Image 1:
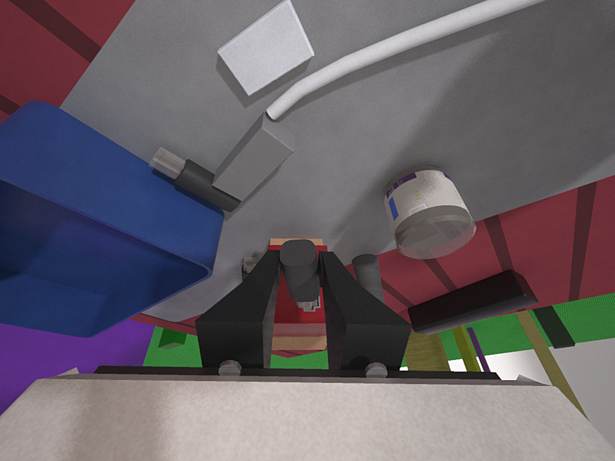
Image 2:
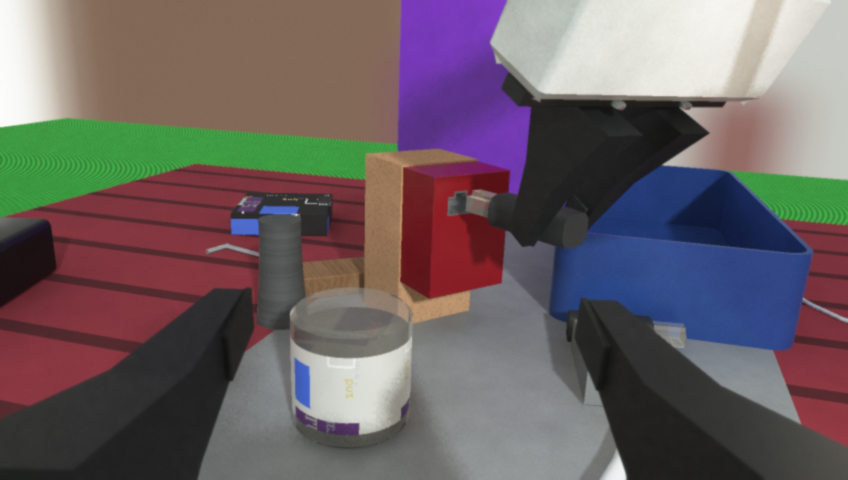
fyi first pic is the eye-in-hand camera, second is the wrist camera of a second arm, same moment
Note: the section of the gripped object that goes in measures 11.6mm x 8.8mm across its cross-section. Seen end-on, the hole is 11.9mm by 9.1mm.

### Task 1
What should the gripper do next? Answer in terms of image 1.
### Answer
Swing the gripped object's back end 8 degrees to the right, pivoting on its tip. Move the gripped object 1 mm to the right and 3 mm further from the camera. Then guide it straight in.
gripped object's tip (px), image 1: (307, 300)
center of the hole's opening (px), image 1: (309, 301)
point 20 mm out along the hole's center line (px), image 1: (311, 287)
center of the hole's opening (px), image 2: (460, 205)
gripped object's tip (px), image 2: (475, 202)
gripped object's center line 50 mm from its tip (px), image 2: (567, 228)
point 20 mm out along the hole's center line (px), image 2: (488, 215)
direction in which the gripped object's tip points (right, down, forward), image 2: [-0.66, -0.24, 0.71]
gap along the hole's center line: 8 mm
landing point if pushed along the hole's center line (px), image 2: (463, 198)
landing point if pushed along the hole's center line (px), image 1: (306, 305)
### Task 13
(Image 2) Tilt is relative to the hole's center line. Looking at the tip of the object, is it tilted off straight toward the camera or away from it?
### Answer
Toward
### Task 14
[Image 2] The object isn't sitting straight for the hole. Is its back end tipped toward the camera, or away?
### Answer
Away
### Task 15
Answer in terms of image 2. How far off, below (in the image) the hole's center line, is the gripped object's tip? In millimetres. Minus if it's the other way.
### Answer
-4
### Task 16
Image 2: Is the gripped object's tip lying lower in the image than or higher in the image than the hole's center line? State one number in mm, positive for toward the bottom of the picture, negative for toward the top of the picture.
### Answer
-4
